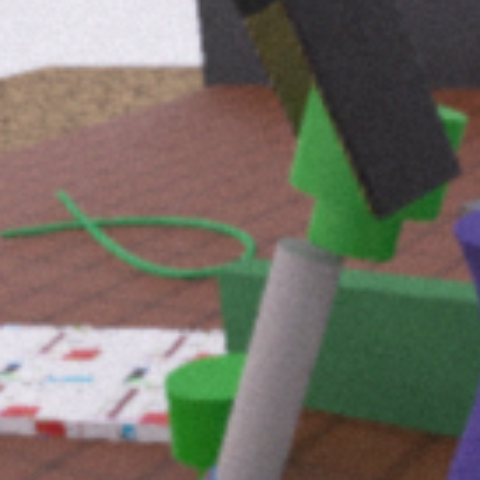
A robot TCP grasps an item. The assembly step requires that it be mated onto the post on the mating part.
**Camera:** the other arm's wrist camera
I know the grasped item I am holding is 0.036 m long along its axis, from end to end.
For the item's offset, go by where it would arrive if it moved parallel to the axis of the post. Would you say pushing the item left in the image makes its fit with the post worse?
No

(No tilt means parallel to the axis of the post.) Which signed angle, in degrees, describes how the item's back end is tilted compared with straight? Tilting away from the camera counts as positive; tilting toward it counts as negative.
+4°

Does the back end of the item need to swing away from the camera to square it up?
No

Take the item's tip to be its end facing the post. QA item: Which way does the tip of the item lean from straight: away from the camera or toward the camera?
The tip leans 4° toward the camera.
